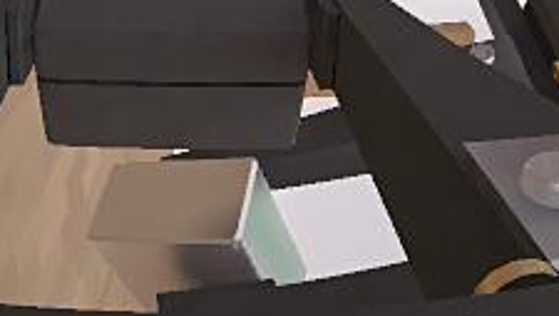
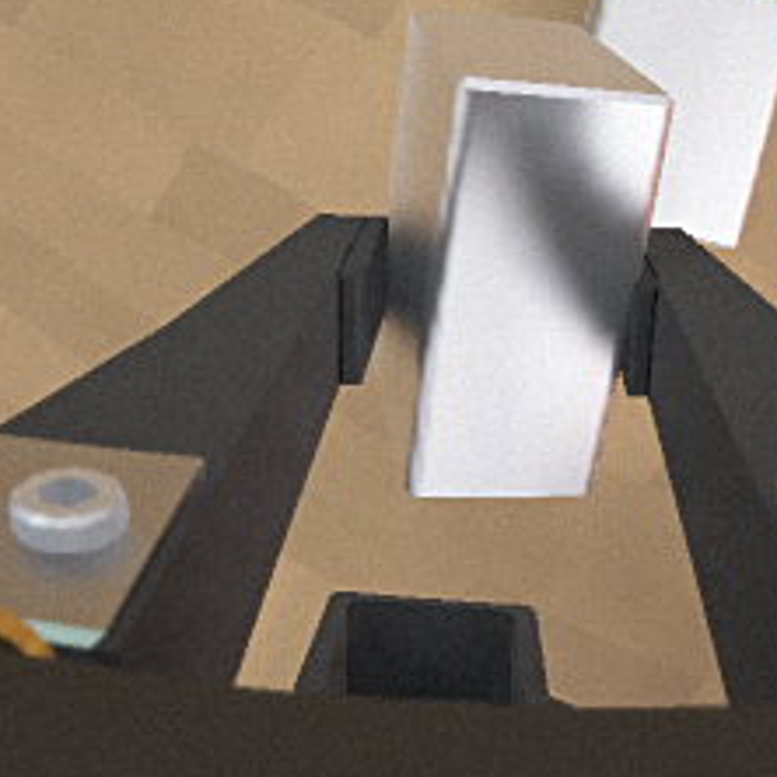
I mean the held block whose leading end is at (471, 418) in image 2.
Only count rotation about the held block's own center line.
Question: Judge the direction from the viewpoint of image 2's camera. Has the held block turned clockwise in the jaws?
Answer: No
